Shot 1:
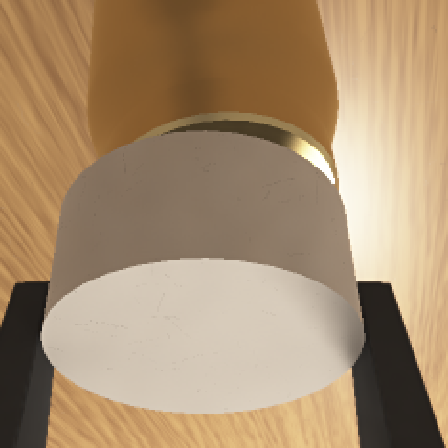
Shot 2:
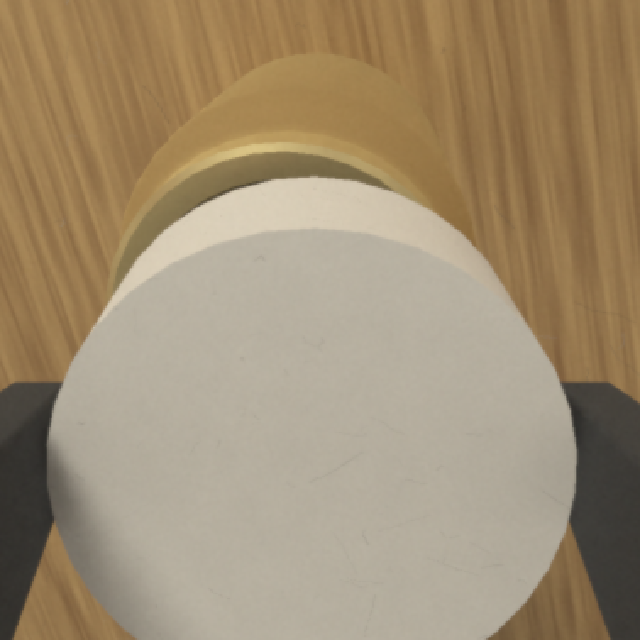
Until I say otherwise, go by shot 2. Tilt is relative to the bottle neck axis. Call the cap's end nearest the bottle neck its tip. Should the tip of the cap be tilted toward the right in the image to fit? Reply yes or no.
yes

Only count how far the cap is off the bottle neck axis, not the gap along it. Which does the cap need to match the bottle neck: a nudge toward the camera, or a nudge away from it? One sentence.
It needs a nudge toward the camera.

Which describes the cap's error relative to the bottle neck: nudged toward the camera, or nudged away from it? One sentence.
It's nudged away from the camera.

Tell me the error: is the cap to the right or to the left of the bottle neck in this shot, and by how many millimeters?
To the right, 5.0 millimeters
